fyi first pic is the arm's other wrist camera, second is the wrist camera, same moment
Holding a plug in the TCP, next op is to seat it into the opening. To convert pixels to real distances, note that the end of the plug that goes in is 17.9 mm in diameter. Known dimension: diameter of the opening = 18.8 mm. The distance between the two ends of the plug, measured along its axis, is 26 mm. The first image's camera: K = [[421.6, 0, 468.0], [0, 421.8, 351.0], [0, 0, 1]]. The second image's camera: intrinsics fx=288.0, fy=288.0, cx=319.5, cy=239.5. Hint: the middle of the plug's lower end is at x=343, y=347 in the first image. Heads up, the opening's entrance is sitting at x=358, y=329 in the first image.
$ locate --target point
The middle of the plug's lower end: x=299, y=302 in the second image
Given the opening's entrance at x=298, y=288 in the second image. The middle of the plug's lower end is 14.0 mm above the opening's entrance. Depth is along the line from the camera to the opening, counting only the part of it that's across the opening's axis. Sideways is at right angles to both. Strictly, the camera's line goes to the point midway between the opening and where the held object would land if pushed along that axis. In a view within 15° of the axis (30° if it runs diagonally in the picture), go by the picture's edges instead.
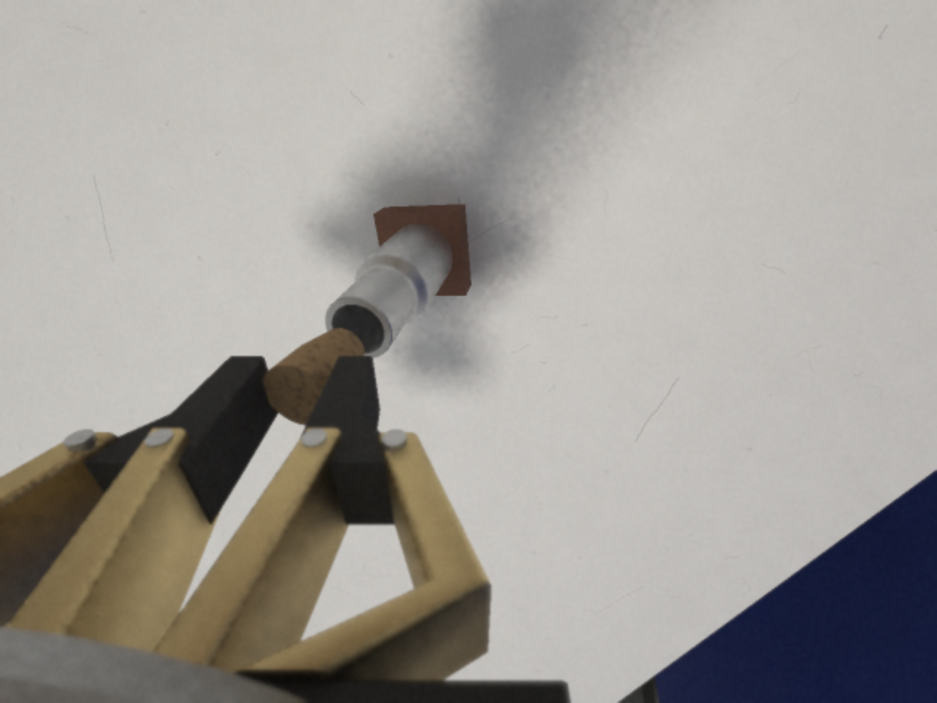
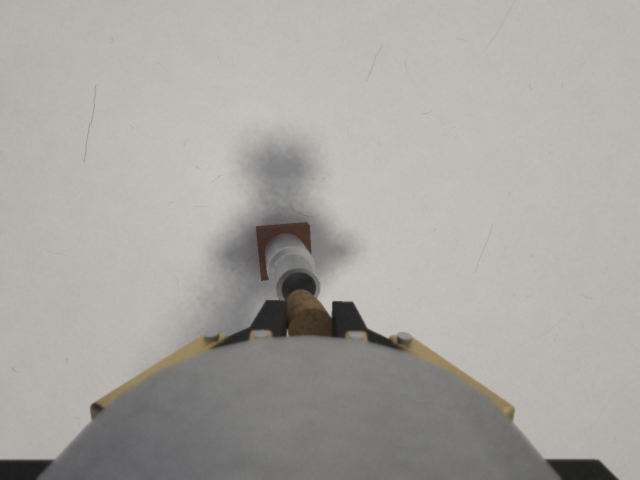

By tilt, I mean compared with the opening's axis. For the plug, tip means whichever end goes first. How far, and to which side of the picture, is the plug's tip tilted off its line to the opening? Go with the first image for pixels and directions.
2° to the right
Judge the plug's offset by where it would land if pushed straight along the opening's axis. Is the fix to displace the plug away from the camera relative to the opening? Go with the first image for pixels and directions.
Yes
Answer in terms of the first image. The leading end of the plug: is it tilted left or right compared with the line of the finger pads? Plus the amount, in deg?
Right, 13 deg
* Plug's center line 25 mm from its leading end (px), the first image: x=298, y=394
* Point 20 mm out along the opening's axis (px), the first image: x=330, y=361
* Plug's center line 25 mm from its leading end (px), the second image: x=310, y=328
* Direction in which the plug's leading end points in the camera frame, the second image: [-0.25, -0.23, 0.94]
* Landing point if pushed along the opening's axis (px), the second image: x=296, y=291
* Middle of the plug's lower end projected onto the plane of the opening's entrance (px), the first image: x=361, y=326
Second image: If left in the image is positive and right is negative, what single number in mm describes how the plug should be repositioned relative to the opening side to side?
-1.9 mm
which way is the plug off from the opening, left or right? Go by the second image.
left
